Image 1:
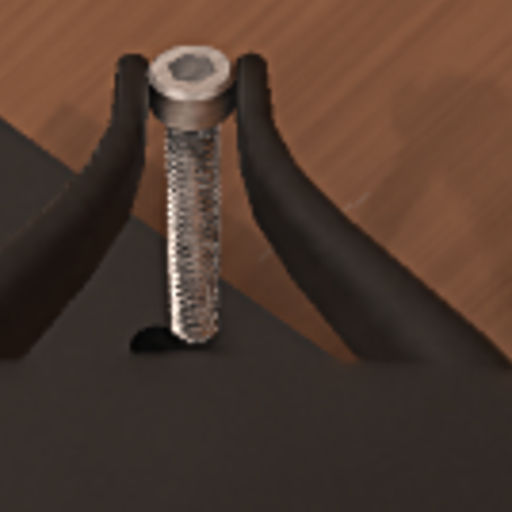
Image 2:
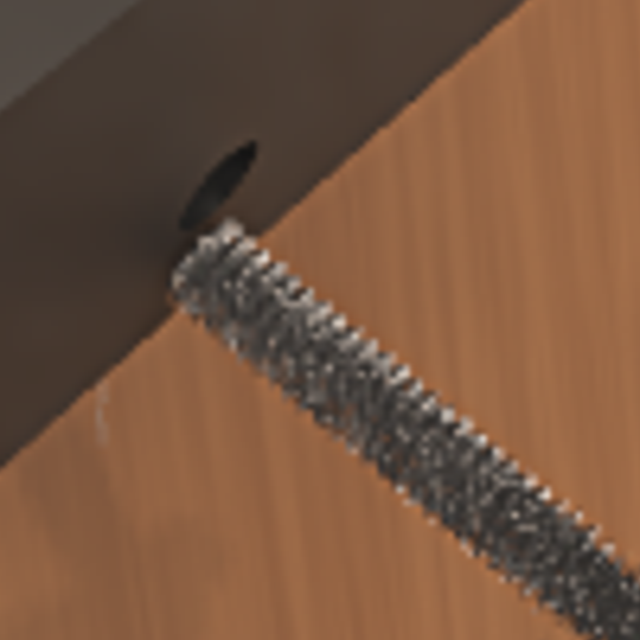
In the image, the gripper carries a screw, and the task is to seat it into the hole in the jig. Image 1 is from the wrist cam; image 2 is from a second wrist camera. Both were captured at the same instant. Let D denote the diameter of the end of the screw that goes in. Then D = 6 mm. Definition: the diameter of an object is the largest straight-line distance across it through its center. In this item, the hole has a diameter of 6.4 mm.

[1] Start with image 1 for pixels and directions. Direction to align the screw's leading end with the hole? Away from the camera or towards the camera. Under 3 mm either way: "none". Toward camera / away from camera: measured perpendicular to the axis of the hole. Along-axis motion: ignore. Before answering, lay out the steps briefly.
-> Image 1: tip at [195, 325], hole at [156, 345]
Image 2: tip at [198, 259], hole at [218, 186]
Let g be the gap along the axis, d the offset away from image 1's camera, and s the offset to the right in image 1
s ≈ 4.8 mm
In image 1 it looks 2.3 mm out along the axis: 0.65 g + 0.76 d - 0.02 s = 2.3
In image 2 it looks 1.8 mm out along the axis: 0.97 g + 0.25 d + 0.08 s = 1.8
Solving: g = 0.8 mm, d = 2.4 mm
=> none
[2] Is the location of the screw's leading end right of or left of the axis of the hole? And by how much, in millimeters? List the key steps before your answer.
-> Tip at [195, 325], hole at [156, 345]
Gap along the axis ≈ 0.9 mm
Pushed straight in, it lands at [195, 330]
Its miss has a component of 39.9 px right
Scale that way ≈ 8.27 px/mm
Offset = 39.9 / 8.27 = 4.8 mm
=> Right, 4.8 mm
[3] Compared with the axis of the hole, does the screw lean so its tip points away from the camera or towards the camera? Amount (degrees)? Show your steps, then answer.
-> If it were straight, the screw would be seen about 42° from end-on
It's seen about 43° from end-on
Its back end leans 43 - 42 = 1° away from the camera, so its tip points towards the camera
=> Towards, 1°
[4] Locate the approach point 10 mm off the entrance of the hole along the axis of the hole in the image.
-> [154, 289]
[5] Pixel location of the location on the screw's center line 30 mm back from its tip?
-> [193, 136]
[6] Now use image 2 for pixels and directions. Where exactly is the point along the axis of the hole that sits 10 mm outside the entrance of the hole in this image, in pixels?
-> [352, 301]
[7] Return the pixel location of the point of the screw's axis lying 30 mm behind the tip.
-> [604, 600]
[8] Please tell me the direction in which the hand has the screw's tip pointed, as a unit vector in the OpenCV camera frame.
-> [-0.76, -0.62, 0.16]
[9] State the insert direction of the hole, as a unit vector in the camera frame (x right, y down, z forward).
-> [-0.75, -0.63, 0.18]
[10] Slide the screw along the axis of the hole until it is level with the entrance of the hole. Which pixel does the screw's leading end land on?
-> [187, 249]
